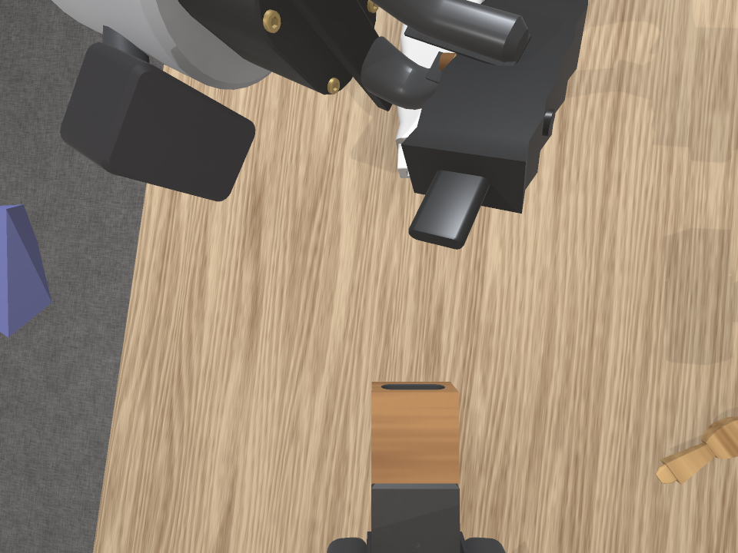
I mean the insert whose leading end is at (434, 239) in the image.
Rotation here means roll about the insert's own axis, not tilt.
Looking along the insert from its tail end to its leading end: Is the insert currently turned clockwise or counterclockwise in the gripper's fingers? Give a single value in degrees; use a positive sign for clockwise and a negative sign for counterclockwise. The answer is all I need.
4
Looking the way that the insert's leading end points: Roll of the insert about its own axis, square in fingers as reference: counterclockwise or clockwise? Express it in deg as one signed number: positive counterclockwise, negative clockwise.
-4
